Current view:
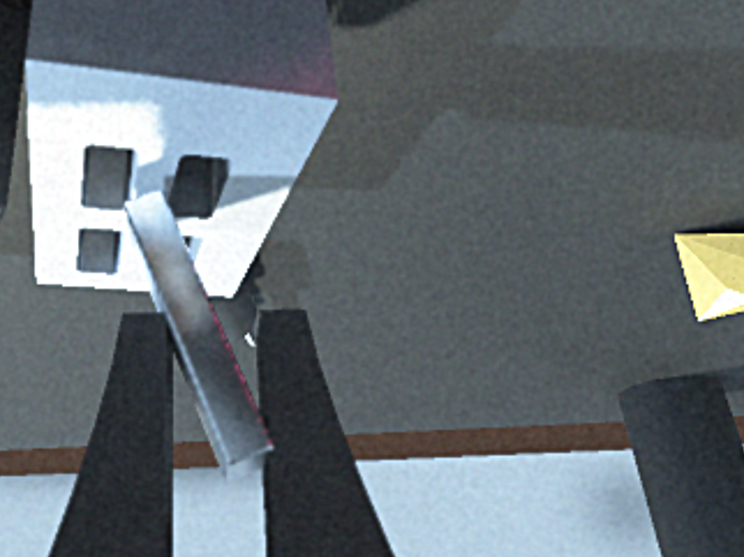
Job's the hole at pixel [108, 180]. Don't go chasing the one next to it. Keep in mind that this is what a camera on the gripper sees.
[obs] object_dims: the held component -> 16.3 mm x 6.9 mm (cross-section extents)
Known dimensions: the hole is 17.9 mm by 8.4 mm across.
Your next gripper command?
Tilt the held component's tail end 21° left, pivoting on its tip. Turn it 12° clockwise, as seen from its tail end. Shift the held component 6.5 mm left and 5.9 mm to the near side. Then guide it straight in.
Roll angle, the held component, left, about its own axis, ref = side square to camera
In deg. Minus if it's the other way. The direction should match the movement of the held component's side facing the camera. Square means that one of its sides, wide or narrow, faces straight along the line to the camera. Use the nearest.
-6
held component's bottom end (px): (146, 220)
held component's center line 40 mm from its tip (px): (239, 444)
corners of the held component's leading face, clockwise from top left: (121, 202), (162, 187), (168, 236), (132, 249)
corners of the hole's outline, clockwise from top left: (83, 142), (140, 148), (129, 212), (79, 208)
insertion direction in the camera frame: [-0.02, -0.90, 0.43]
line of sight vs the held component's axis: 61°
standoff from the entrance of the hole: 3.5 mm
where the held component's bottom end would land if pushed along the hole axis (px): (147, 202)
